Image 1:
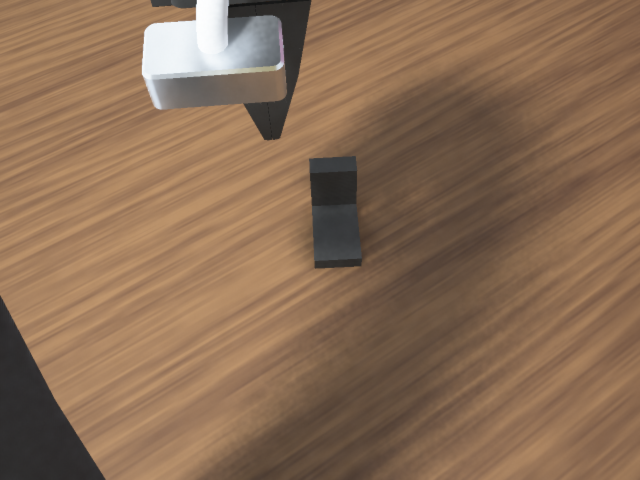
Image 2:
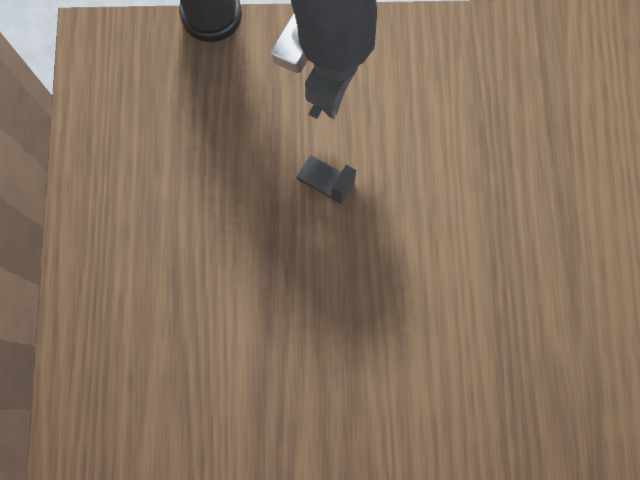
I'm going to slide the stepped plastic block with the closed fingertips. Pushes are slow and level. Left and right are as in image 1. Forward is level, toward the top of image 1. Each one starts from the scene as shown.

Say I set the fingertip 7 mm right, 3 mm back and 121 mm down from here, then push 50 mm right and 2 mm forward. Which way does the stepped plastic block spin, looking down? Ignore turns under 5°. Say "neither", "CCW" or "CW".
CCW

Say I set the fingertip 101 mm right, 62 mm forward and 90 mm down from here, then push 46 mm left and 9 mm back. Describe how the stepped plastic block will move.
It slides, and turns counterclockwise by about 15° (seen from above).

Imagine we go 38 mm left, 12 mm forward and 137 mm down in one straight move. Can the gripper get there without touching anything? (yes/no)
no

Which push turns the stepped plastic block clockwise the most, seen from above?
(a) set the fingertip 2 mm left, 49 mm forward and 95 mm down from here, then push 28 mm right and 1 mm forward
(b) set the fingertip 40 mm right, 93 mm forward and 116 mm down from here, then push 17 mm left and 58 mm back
(a)

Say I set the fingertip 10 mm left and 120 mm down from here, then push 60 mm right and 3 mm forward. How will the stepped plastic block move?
It slides, and turns counterclockwise by about 45° (seen from above).

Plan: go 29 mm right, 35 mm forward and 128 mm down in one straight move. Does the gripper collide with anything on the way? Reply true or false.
true

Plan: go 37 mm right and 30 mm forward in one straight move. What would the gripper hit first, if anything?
Nothing

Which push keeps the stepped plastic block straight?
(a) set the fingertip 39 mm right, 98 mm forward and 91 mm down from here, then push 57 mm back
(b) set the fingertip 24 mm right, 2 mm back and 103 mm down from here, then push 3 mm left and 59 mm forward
(a)
